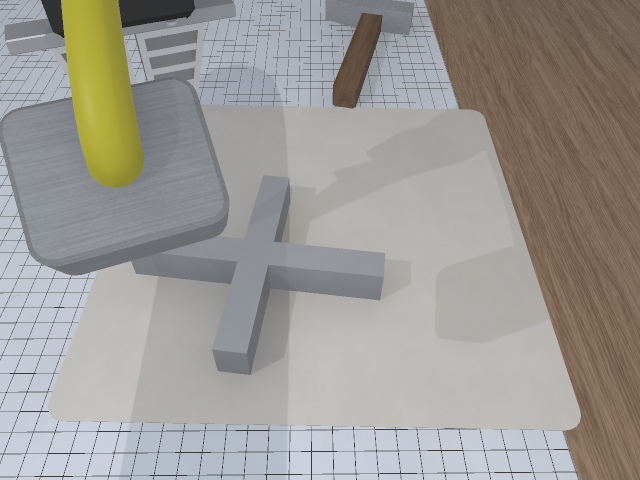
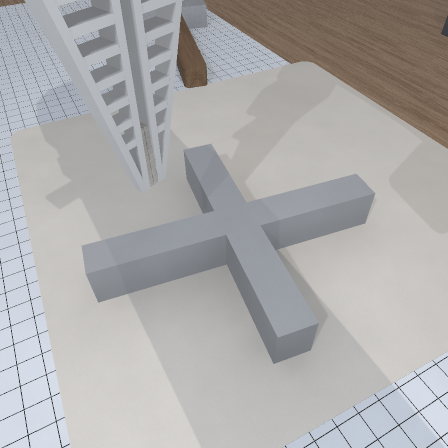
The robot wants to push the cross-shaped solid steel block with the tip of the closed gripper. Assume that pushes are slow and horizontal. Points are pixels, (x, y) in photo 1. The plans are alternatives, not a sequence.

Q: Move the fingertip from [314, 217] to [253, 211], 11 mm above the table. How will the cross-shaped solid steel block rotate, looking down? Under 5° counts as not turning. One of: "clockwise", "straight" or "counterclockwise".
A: counterclockwise

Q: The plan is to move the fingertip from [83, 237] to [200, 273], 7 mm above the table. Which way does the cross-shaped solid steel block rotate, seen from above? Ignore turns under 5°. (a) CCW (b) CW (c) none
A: a

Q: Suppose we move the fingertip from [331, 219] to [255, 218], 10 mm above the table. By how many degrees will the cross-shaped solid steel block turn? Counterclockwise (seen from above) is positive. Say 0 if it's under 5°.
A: 20
